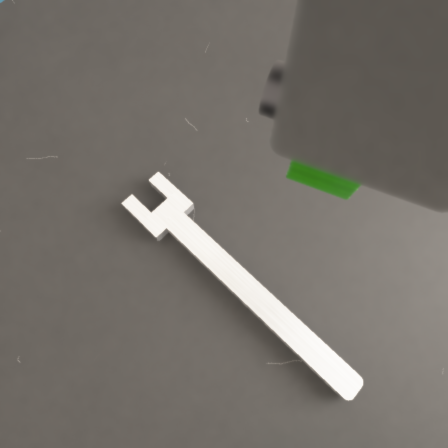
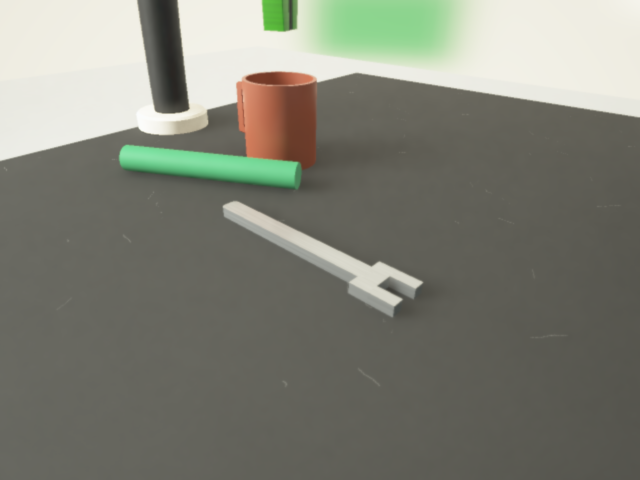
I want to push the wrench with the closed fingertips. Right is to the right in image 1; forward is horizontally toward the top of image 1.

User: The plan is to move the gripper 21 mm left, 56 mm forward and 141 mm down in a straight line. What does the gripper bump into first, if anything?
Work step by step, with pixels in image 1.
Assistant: Path of the gripper's tip: (329, 151) to (225, 197)
Height above the table: 151 mm to 9 mm
Nothing is in the way.
Answer: Nothing
